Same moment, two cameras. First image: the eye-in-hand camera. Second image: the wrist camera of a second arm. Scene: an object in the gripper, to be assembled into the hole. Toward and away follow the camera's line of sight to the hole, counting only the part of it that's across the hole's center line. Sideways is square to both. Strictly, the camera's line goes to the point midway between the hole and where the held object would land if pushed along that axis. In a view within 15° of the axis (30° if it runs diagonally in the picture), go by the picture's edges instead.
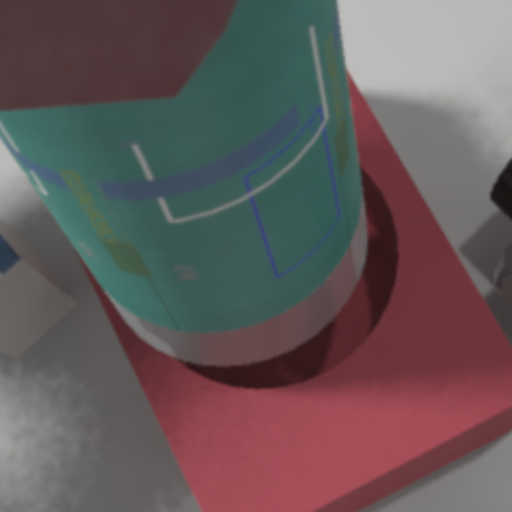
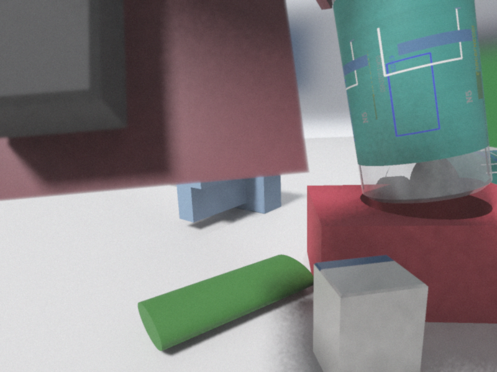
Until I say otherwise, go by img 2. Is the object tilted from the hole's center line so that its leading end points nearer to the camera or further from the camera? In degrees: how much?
0 degrees
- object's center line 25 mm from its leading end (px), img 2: (414, 128)
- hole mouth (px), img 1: (263, 258)
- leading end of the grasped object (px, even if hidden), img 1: (236, 250)
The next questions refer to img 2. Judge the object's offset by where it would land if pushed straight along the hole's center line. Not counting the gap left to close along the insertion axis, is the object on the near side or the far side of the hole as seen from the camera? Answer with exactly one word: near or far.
near
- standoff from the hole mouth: 5.9 mm
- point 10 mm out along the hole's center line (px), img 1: (253, 238)
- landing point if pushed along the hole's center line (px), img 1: (243, 261)
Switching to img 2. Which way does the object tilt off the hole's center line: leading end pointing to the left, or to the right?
right
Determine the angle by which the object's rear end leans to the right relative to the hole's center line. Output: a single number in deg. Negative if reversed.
-11
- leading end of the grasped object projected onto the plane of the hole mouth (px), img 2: (421, 202)
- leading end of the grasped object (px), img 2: (422, 189)
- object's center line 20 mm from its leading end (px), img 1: (211, 185)
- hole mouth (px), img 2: (421, 200)
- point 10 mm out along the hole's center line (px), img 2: (423, 177)
